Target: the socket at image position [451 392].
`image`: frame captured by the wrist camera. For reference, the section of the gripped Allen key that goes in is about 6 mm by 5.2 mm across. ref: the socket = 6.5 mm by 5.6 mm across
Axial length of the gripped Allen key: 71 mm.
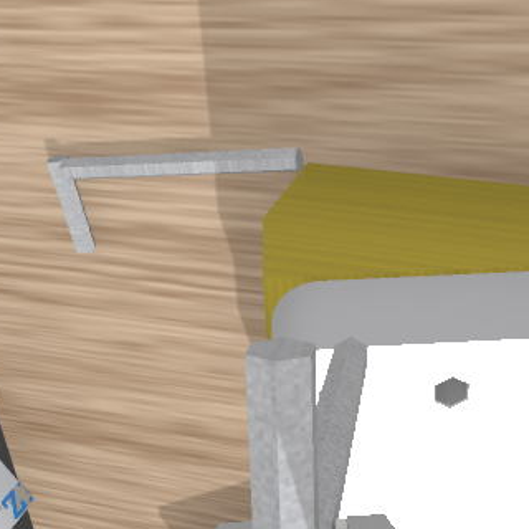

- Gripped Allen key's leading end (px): (351, 353)
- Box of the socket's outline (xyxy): [435, 379, 467, 406]
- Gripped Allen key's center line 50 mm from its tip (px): (314, 505)
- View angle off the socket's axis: 39 degrees
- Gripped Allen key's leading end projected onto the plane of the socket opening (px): (346, 320)

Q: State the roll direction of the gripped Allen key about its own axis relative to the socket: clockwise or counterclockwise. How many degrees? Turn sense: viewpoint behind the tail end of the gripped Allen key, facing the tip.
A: 0 degrees

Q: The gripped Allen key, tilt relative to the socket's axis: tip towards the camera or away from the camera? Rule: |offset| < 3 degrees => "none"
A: Away

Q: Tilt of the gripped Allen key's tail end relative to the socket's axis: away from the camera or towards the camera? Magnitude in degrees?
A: Towards, 17 degrees

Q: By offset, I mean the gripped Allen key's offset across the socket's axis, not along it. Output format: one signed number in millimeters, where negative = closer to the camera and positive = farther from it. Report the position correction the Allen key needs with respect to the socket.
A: 20

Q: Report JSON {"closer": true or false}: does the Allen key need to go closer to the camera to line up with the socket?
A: {"closer": false}

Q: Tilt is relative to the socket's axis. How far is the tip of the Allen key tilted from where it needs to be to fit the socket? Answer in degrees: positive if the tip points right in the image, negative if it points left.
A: +6°

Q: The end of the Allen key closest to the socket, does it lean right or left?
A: It leans right.
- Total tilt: 18 degrees
